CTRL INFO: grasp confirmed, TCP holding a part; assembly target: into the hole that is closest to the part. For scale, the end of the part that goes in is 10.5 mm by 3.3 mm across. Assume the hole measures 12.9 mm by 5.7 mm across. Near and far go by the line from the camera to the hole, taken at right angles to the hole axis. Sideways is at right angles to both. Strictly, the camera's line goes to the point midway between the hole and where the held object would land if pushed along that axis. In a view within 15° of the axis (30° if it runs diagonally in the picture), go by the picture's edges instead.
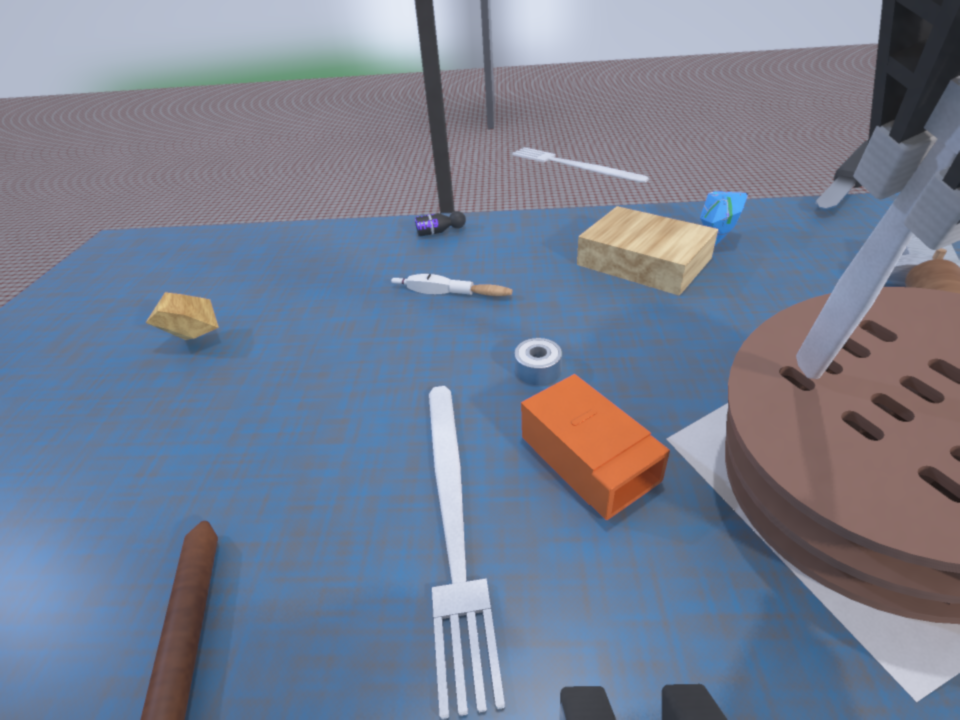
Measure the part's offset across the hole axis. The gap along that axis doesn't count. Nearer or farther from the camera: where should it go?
nearer

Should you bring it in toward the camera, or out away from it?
In toward the camera

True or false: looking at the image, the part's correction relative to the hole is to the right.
False

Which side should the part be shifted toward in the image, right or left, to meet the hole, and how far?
Left, 2 mm

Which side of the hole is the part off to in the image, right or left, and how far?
Right, 2 mm

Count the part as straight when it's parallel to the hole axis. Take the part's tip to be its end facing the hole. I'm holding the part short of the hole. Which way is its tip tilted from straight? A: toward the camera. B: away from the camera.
B

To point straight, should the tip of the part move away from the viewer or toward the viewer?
toward

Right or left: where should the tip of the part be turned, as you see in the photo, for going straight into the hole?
right

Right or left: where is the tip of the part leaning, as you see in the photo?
left

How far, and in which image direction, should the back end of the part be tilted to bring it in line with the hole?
9° to the left

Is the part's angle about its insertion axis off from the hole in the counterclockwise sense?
No.

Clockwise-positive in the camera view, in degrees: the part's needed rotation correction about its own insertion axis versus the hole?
-10°

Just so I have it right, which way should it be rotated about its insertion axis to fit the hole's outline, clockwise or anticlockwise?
Anticlockwise
